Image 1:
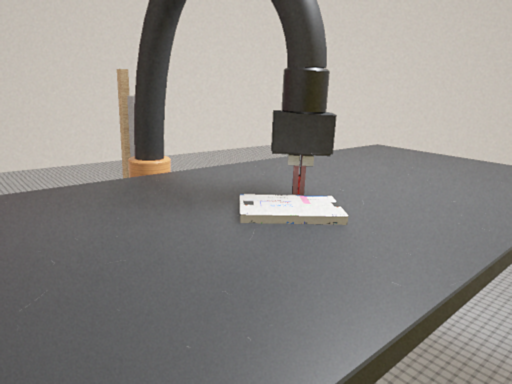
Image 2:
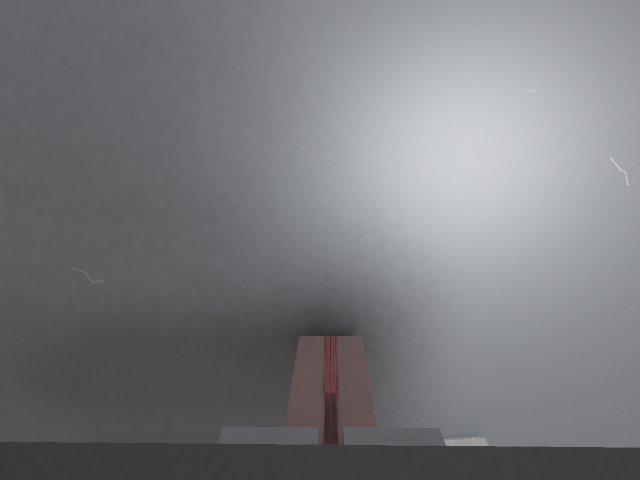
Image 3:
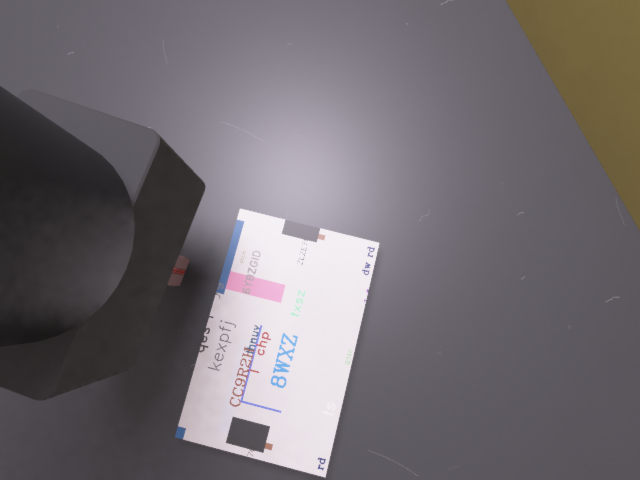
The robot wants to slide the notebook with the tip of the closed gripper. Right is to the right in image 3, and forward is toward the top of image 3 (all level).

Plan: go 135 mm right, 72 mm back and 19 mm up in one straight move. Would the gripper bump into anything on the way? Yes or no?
Yes
